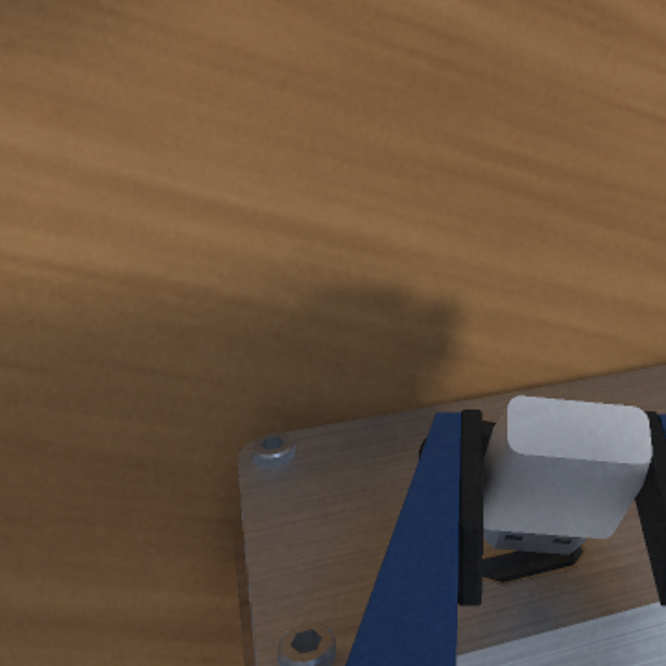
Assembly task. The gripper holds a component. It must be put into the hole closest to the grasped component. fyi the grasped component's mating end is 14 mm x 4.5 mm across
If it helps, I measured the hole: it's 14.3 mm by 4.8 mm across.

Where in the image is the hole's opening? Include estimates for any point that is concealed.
[532, 561]
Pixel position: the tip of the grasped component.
[531, 534]
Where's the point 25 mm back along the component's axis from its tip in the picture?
[572, 446]
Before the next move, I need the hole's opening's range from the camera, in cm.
13.1 cm
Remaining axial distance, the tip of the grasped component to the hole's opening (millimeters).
4.2 mm
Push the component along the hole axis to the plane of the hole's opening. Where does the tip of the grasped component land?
[531, 561]
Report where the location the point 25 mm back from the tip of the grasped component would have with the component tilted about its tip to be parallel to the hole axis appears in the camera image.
[535, 363]
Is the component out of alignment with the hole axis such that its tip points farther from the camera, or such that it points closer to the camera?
farther
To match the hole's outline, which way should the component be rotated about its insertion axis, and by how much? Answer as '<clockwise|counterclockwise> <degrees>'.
counterclockwise 17
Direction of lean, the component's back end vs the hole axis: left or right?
right
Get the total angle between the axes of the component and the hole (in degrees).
30°
